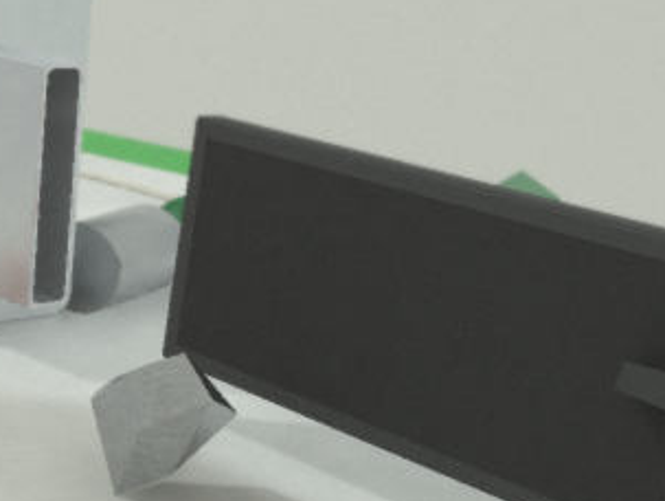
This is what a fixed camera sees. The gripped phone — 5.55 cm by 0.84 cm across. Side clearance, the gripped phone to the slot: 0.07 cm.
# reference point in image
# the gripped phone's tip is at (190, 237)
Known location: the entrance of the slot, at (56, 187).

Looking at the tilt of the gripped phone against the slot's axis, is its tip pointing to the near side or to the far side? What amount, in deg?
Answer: 1 degree to the far side

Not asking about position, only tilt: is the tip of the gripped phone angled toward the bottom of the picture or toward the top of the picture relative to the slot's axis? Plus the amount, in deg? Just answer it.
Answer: 1 degree up

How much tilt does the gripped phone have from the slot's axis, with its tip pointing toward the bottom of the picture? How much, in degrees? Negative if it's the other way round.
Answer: -1

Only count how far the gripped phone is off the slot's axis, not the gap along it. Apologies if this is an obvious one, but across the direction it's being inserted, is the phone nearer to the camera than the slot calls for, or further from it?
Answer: further

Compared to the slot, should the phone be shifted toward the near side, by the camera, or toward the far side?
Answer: Toward the near side, 8.0 mm.

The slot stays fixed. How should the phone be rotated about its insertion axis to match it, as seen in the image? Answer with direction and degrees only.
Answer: counterclockwise 4 degrees

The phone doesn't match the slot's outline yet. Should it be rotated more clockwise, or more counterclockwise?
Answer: It should be rotated more counterclockwise.

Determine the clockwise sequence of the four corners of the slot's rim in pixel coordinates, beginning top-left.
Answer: (47, 68), (80, 67), (64, 300), (32, 304)

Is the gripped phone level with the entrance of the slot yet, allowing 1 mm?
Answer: No

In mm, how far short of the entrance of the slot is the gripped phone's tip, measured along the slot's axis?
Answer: 40.9 mm

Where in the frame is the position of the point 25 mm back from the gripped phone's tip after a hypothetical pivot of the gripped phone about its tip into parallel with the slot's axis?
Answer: (268, 261)

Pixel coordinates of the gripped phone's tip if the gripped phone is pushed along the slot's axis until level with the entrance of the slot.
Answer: (78, 202)
